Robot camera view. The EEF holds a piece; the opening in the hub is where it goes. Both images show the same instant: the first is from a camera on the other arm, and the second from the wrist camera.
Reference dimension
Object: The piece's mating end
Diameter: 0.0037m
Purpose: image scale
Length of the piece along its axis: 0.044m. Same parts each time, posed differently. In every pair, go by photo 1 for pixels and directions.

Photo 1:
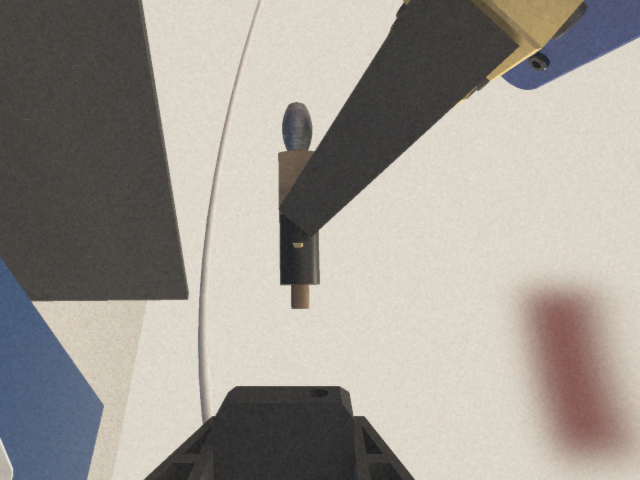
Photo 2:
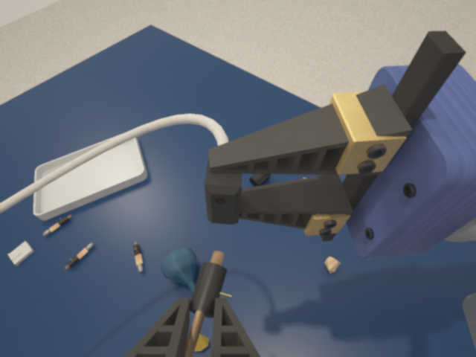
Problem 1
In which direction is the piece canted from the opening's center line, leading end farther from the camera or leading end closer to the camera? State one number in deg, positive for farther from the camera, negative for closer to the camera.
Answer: -11
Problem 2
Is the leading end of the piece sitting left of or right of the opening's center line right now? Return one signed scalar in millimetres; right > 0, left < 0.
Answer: -3.6
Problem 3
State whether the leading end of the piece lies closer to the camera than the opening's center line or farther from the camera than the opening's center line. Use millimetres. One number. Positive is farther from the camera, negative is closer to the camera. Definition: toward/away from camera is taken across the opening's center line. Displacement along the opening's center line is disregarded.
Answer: -1.1

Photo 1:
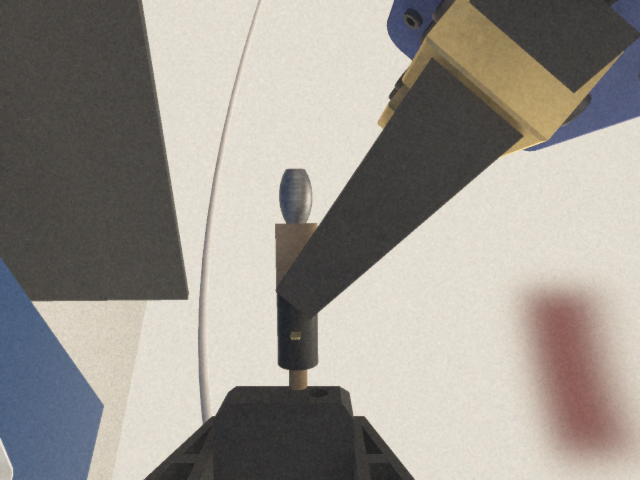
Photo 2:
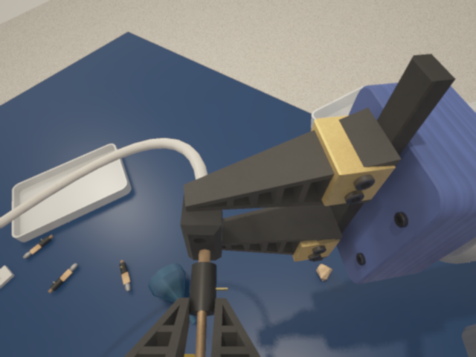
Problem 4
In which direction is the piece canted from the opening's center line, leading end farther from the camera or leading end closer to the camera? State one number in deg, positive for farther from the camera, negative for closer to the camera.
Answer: 1
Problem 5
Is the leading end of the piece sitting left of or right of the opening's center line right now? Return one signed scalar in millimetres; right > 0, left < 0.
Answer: -4.1
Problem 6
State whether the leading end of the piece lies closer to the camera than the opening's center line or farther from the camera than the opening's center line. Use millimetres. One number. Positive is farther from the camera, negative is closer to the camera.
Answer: -1.5

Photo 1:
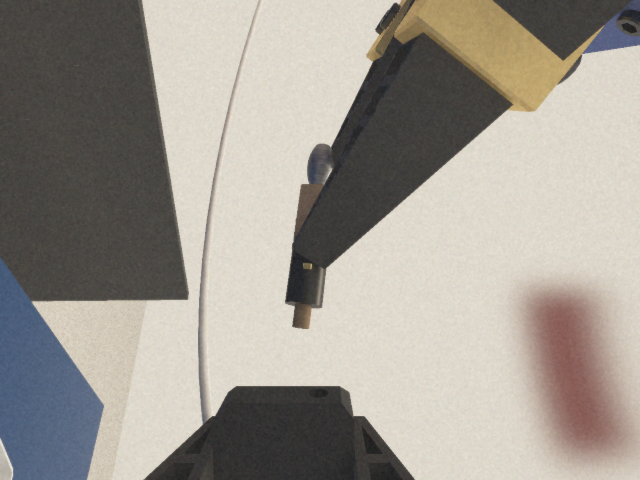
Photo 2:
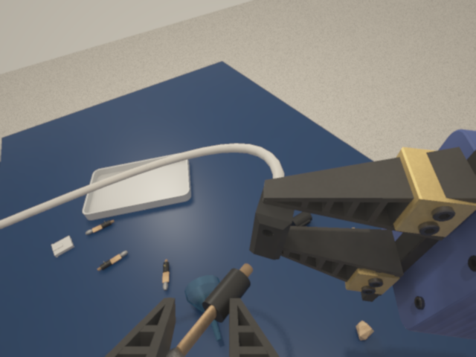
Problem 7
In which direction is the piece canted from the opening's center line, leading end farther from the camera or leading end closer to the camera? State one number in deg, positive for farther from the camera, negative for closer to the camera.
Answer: -19
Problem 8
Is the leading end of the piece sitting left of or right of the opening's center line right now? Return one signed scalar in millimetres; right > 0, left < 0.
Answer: -3.7
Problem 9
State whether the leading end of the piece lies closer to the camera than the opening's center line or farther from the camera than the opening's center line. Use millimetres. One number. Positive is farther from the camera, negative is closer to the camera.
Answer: 3.3

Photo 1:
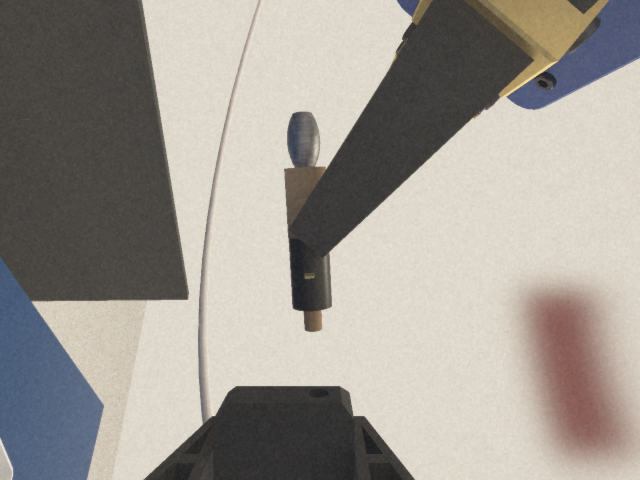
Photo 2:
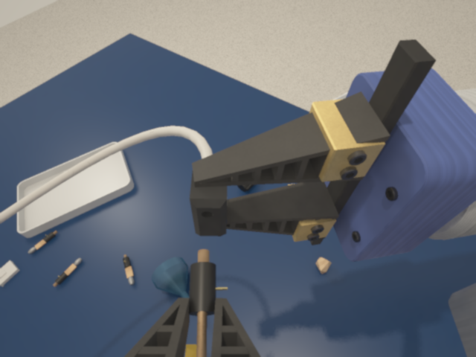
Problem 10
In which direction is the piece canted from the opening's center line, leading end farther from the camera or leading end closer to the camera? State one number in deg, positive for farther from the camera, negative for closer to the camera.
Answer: 2
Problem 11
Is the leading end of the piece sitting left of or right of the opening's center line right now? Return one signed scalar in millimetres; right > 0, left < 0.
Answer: -1.0
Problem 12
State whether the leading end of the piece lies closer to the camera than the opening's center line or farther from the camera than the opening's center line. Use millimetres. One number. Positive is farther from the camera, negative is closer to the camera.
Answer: 0.4

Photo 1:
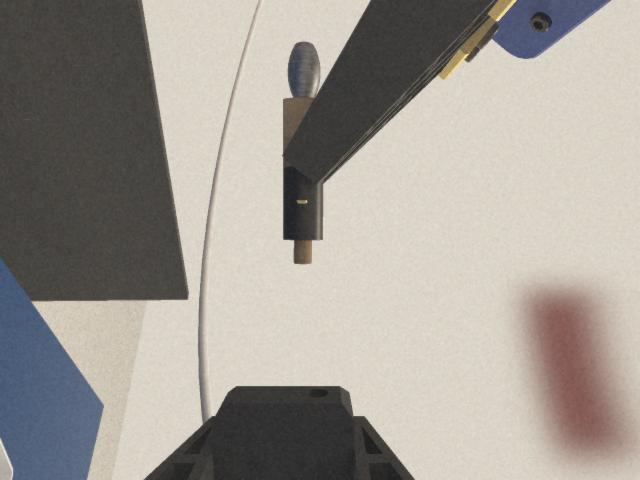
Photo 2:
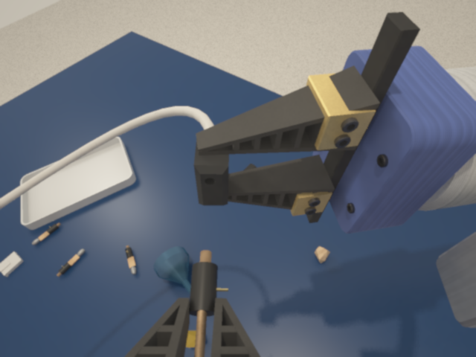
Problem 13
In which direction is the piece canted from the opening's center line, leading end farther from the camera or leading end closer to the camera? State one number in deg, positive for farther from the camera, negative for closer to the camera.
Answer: 0
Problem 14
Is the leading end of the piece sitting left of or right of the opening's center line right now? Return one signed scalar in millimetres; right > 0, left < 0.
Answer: -3.2
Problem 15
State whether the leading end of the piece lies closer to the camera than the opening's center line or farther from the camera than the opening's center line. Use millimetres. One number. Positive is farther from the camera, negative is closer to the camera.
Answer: 0.1

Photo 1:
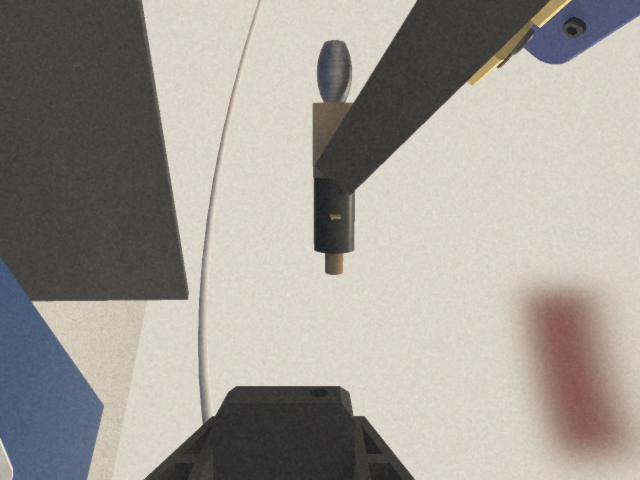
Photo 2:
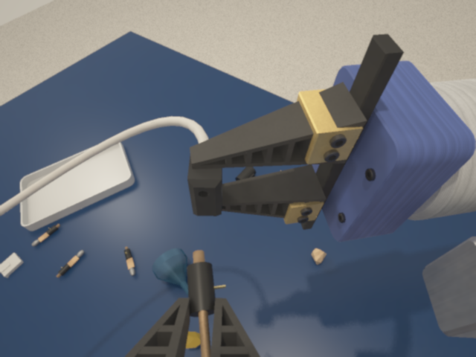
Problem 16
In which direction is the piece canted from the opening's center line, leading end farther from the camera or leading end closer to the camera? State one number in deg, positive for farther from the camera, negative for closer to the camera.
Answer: 8
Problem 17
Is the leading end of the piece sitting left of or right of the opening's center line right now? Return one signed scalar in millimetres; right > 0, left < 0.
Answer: 3.3
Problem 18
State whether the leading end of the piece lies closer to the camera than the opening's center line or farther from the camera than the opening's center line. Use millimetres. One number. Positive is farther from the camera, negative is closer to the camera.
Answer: -0.1
